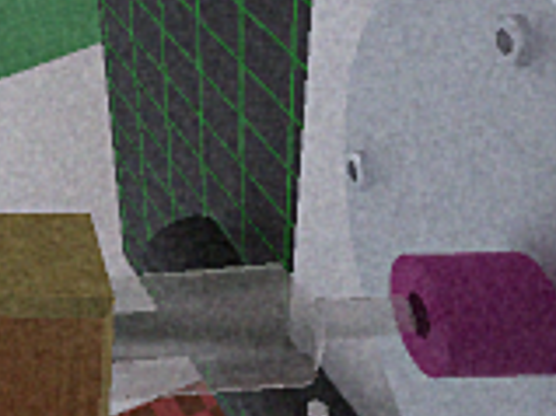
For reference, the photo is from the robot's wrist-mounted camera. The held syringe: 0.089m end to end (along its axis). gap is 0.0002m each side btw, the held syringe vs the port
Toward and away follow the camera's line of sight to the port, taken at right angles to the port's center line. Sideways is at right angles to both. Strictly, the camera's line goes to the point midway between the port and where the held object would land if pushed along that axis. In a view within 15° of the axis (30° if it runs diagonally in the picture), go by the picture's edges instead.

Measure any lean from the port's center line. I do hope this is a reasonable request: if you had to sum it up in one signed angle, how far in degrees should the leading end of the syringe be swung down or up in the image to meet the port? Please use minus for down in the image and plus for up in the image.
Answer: -3°

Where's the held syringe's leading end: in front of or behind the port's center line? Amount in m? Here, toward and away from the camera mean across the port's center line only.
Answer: in front, 0.0012 m

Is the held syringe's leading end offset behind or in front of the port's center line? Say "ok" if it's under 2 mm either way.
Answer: ok
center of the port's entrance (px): (418, 314)
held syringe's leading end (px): (406, 313)
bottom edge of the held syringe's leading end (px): (411, 331)
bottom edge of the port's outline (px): (424, 338)
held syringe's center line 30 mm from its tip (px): (150, 334)
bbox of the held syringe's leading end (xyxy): [397, 296, 415, 331]
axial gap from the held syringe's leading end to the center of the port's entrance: 0.0018 m
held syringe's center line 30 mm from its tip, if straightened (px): (147, 320)
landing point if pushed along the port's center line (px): (422, 313)
